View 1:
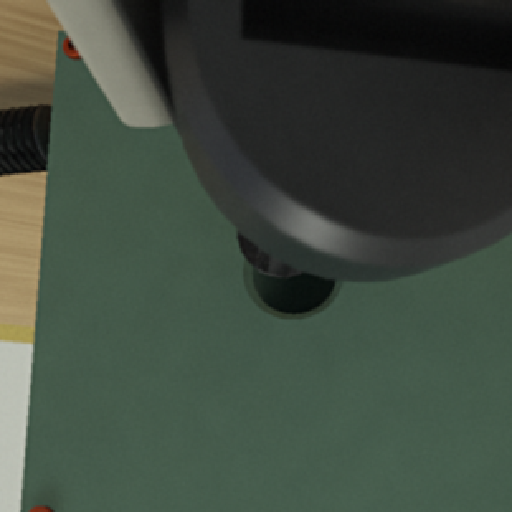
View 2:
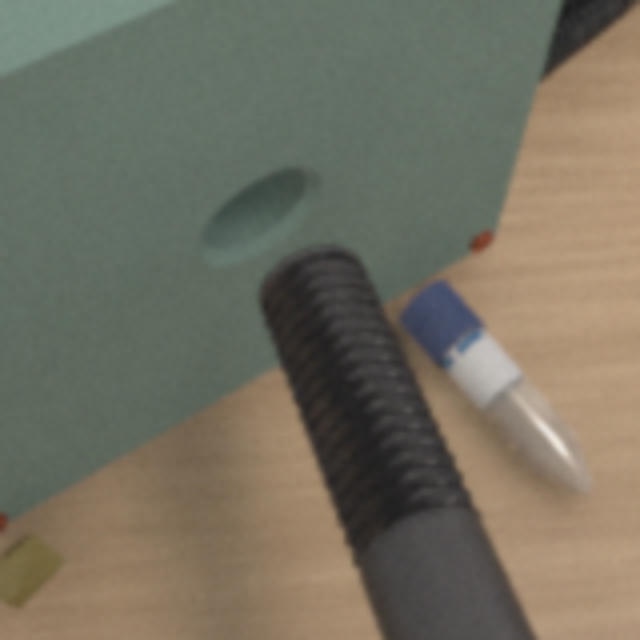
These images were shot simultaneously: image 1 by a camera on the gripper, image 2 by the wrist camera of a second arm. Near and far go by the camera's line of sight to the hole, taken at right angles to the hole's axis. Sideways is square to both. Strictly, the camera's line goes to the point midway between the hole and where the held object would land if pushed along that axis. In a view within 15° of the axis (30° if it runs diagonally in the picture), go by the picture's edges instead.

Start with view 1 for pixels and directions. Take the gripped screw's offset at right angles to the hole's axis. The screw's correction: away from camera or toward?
Toward the camera.
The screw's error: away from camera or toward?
Away from the camera.
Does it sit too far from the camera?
Yes.
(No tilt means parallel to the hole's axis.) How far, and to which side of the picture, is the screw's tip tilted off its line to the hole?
8° to the left
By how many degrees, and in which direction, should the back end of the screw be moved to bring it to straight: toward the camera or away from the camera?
17°, away from the camera
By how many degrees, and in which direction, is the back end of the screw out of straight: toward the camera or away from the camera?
17°, toward the camera
